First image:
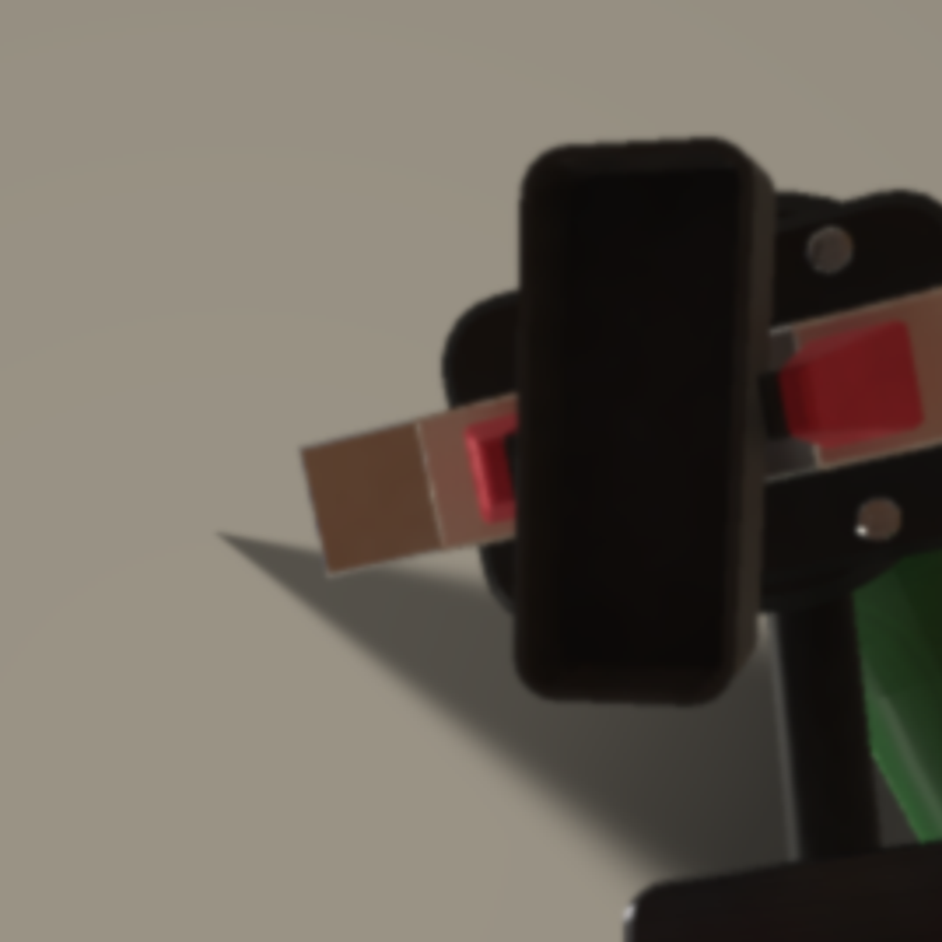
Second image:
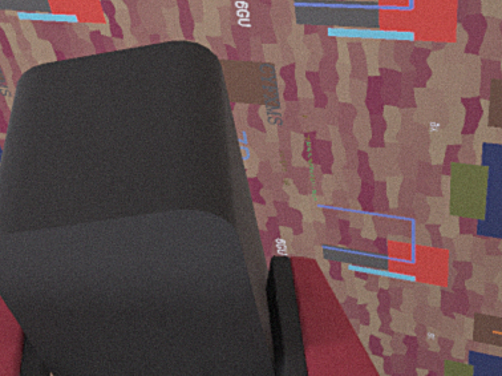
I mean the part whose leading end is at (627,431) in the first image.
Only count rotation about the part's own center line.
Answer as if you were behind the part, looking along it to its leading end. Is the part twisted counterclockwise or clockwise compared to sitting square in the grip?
Counterclockwise
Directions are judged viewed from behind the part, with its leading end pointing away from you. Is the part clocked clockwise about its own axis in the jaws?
No
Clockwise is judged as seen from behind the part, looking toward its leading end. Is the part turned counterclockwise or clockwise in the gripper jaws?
Counterclockwise
